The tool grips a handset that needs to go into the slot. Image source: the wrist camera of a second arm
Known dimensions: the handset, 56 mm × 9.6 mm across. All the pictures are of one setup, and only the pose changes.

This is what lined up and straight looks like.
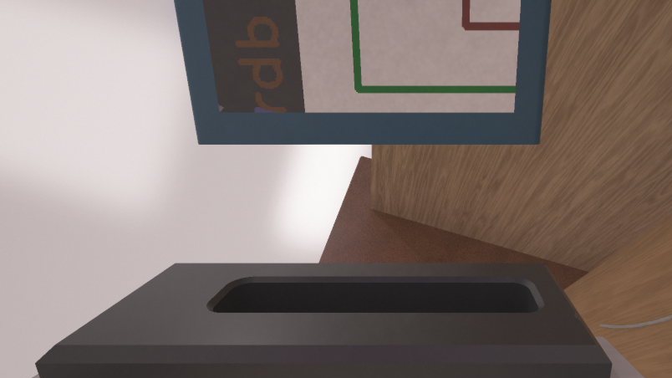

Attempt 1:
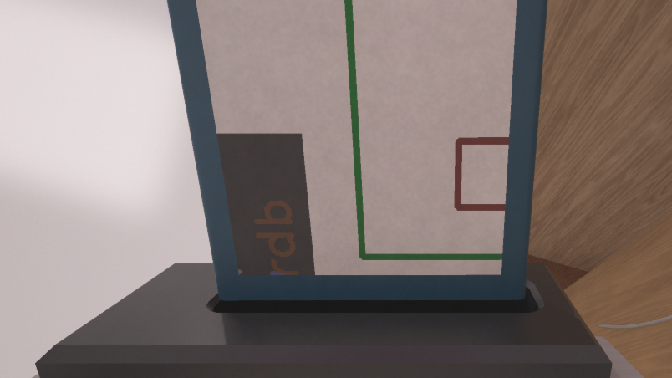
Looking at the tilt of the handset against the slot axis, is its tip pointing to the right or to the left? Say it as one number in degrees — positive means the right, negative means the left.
0
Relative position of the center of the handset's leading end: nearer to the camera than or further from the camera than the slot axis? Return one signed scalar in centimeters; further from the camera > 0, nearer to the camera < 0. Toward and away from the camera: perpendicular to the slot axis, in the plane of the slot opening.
-0.05
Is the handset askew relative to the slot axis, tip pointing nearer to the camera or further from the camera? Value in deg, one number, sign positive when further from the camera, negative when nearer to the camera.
0
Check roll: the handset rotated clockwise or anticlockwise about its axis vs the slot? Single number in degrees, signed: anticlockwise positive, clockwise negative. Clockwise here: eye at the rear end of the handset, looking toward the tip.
0
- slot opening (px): x=378, y=293

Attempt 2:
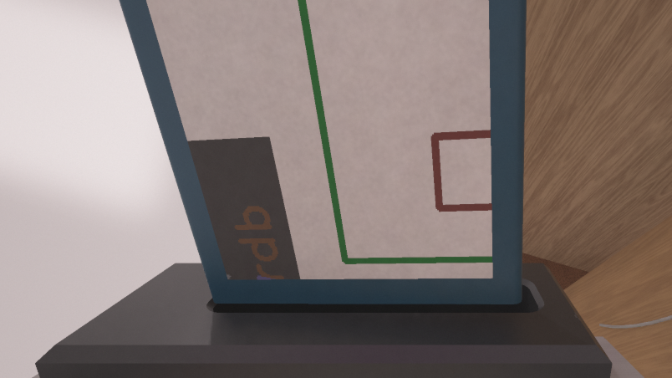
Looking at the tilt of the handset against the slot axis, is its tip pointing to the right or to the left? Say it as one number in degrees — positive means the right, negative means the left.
5
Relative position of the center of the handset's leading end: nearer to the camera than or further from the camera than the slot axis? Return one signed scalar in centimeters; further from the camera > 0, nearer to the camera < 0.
-0.29
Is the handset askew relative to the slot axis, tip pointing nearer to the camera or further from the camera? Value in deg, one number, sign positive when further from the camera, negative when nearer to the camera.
4
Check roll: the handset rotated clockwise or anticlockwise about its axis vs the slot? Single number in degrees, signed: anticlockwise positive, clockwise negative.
-7
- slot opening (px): x=378, y=293

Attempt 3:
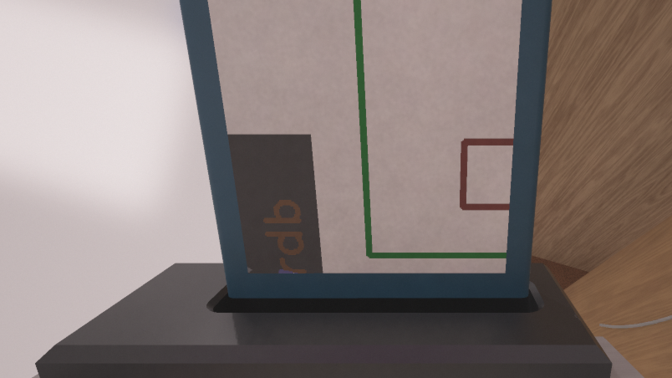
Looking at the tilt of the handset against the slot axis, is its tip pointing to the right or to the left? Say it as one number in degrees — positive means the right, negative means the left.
0
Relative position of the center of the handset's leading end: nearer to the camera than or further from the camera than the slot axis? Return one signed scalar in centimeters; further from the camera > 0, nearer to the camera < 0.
0.09
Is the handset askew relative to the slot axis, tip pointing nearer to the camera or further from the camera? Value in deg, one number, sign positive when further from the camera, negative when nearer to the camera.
0
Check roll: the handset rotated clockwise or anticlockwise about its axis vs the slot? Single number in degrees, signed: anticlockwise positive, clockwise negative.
0
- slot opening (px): x=378, y=293

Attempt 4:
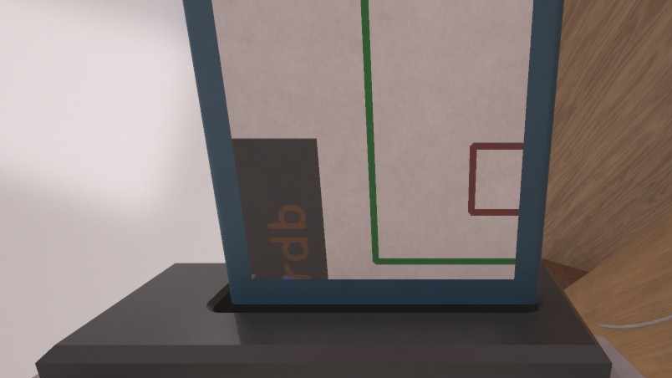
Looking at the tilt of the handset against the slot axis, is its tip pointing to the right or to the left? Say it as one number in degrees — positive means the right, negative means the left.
0
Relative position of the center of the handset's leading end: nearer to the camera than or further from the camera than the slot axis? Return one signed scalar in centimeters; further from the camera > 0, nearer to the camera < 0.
-0.10
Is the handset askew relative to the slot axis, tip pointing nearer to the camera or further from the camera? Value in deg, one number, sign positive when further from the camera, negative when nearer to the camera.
0
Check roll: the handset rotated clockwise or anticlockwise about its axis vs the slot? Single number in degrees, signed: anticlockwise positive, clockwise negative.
0
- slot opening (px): x=378, y=293

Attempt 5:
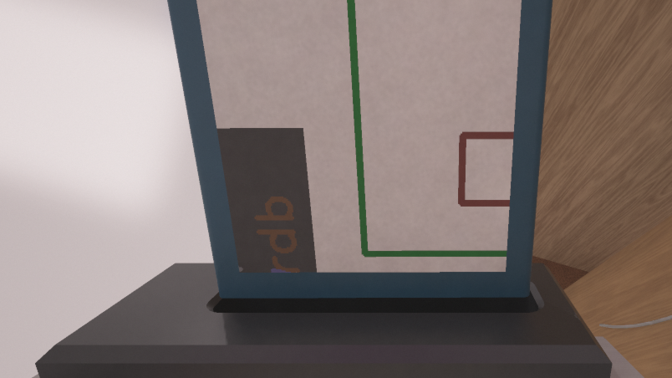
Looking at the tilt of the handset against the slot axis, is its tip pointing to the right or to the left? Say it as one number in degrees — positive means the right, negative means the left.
0
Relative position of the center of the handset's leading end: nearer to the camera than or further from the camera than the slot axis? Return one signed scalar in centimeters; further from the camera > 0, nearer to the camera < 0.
-0.14
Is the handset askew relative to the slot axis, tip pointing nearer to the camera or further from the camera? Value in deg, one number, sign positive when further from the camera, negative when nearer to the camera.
0
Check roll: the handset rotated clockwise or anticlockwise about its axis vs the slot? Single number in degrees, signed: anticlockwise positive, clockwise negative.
0
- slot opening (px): x=378, y=293

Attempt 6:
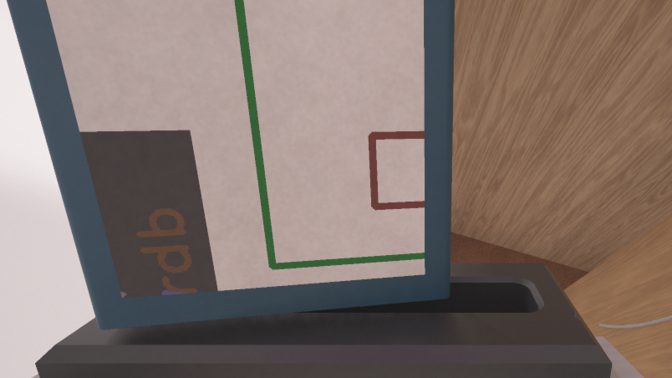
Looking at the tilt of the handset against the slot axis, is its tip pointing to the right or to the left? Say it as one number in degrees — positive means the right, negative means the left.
0
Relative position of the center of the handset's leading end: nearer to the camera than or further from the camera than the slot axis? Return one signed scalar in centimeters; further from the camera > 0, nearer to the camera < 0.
-0.41
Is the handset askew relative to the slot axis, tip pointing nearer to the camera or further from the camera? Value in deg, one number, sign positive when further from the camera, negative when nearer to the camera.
0
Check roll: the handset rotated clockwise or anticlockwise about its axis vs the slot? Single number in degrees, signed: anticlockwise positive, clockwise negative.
11
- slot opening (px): x=378, y=293

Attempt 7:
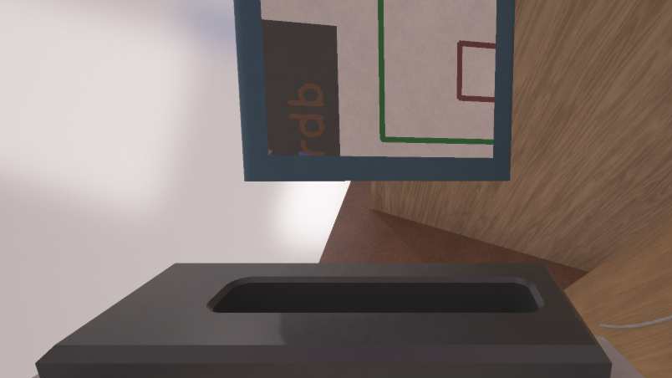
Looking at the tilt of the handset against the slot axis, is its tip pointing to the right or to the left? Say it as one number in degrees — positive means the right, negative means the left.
-1
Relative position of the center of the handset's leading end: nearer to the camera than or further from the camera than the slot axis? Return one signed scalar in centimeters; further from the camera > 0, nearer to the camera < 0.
1.74
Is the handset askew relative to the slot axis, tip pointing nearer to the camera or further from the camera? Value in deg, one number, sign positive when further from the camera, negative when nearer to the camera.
-10
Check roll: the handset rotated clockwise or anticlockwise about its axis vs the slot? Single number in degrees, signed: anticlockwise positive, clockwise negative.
15
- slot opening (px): x=378, y=293
